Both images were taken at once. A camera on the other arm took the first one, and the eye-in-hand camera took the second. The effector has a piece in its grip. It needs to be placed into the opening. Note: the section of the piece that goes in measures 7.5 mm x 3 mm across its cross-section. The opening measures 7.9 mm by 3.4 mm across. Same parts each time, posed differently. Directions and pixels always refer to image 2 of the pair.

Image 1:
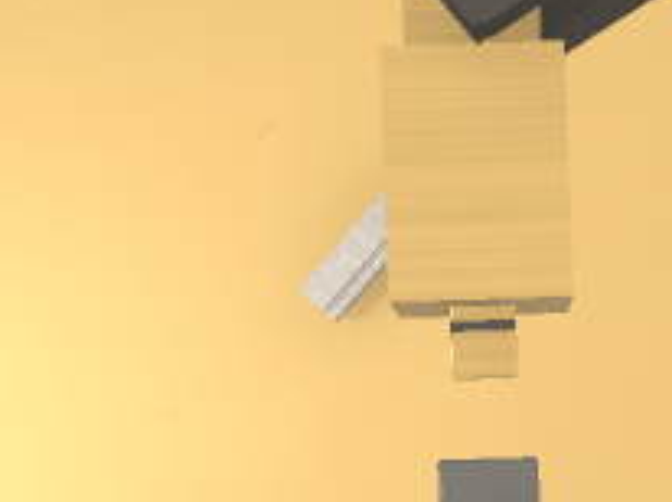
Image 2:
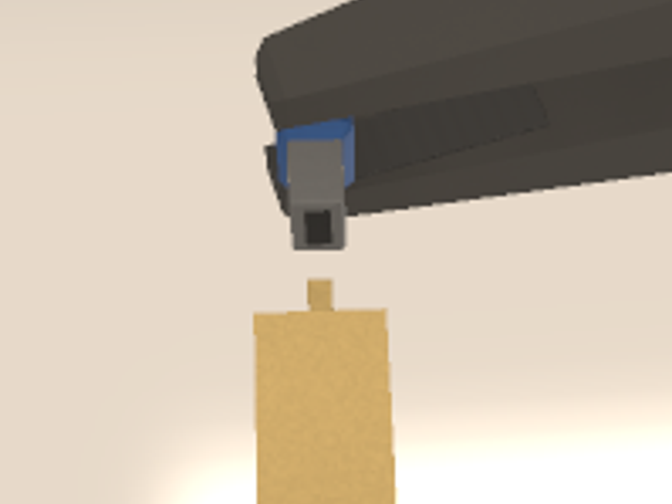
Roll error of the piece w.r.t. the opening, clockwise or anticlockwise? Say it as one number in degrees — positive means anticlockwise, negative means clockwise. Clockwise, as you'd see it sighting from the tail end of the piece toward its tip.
0
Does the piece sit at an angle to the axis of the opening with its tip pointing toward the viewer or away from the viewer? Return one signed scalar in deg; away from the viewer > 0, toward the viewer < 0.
0
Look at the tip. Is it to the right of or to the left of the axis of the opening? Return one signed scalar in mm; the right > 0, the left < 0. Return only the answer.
0.0
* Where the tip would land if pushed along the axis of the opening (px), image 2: (318, 227)

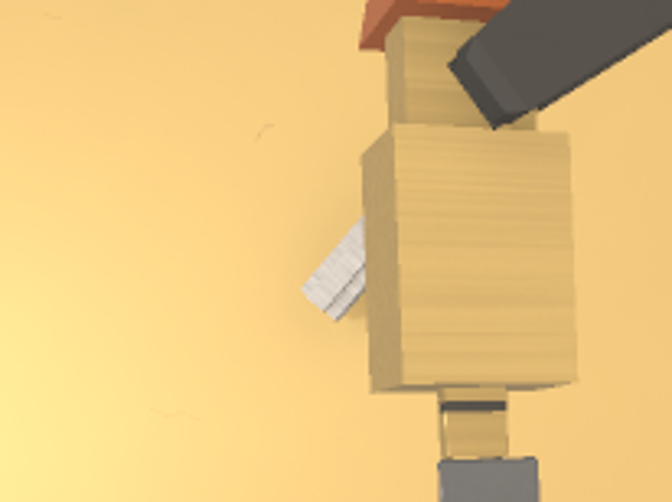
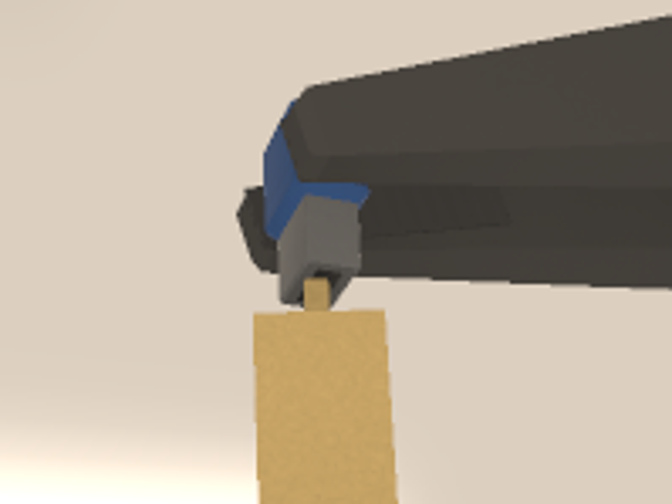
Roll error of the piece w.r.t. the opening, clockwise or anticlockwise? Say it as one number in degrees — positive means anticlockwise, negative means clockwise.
19
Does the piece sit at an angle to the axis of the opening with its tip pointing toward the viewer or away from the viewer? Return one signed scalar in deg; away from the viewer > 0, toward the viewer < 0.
0
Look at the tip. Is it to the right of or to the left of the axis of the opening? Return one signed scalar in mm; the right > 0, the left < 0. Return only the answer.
-0.5
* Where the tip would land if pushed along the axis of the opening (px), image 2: (315, 293)

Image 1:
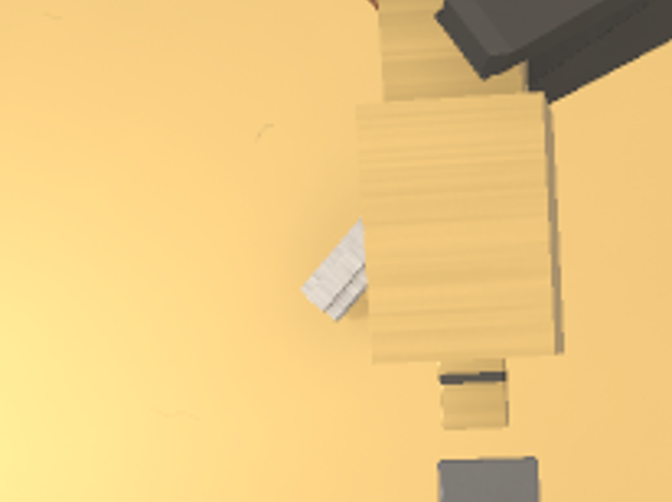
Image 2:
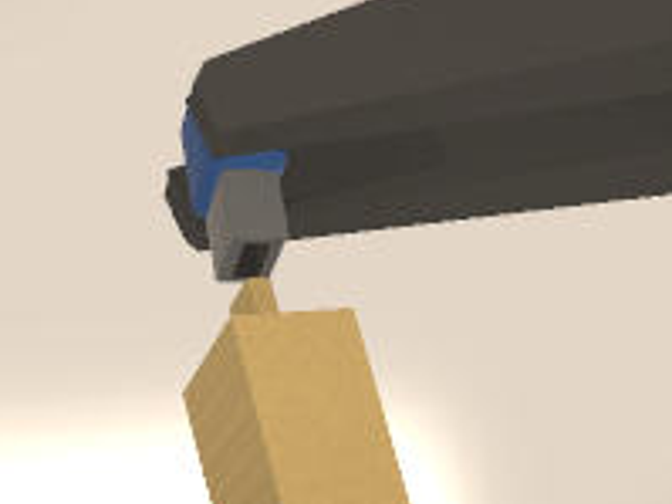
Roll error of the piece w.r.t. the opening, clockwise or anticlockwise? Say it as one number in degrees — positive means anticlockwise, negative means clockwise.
-6
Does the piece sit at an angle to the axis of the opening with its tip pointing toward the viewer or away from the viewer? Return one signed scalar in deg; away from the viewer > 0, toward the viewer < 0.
-3
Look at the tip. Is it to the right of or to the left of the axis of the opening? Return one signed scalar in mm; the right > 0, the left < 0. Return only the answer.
-0.9
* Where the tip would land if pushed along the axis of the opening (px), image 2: (244, 266)

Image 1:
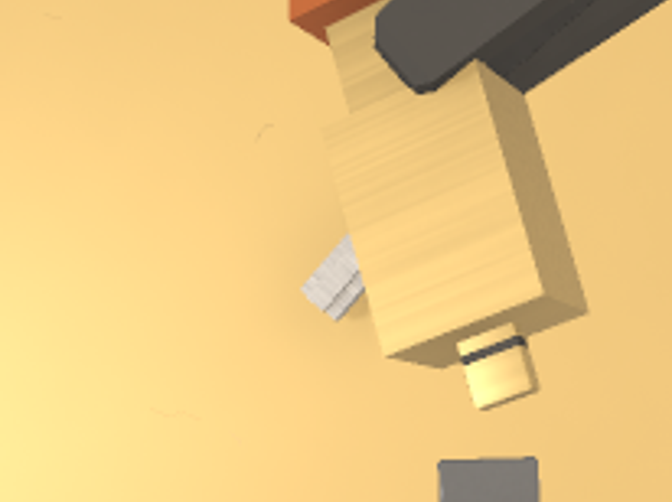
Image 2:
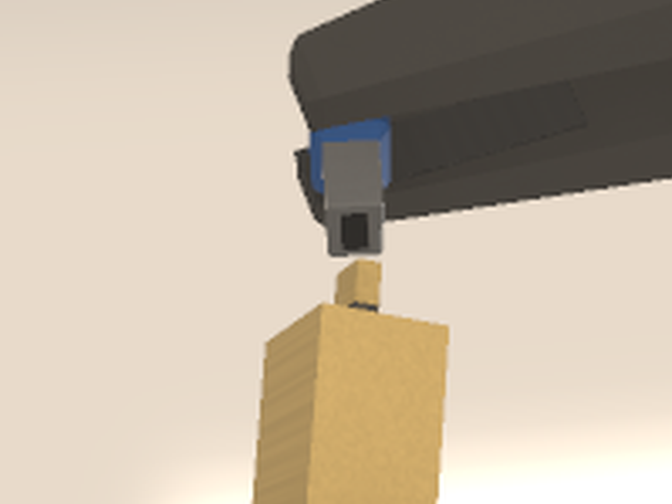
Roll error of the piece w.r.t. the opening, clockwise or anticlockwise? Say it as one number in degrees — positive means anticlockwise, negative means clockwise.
-22
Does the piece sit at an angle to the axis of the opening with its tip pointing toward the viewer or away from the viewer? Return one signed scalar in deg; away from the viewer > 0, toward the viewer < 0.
-14
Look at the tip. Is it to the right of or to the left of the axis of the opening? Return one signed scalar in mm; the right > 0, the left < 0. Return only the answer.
0.1
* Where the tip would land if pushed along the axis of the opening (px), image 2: (355, 220)
